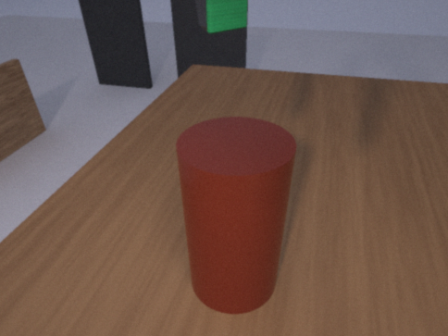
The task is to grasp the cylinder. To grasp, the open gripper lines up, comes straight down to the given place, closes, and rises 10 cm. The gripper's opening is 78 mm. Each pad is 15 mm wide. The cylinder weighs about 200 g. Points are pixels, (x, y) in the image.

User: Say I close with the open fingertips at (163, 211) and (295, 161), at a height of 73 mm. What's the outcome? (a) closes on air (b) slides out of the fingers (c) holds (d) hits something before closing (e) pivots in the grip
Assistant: c
